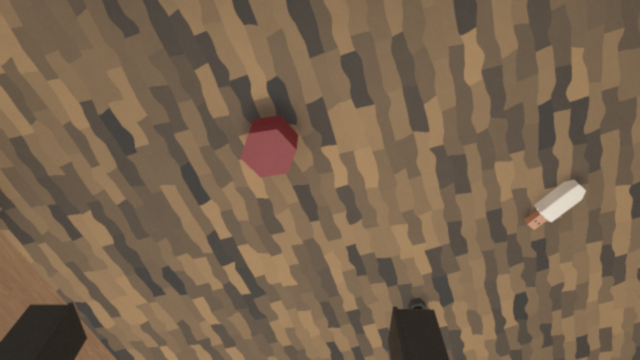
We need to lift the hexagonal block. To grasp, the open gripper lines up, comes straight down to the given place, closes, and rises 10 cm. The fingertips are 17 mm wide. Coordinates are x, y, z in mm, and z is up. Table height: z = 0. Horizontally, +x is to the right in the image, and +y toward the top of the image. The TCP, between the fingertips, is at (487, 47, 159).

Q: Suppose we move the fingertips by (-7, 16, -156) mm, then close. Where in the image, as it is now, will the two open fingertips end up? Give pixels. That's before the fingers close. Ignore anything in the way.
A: (187, 105) and (346, 108)

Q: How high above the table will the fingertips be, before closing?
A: 3 mm

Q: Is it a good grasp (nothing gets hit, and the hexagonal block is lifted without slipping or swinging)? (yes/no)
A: no

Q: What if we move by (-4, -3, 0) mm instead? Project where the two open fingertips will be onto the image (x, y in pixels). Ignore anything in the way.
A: (72, 326) and (378, 329)

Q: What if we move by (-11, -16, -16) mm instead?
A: (84, 314) and (350, 318)
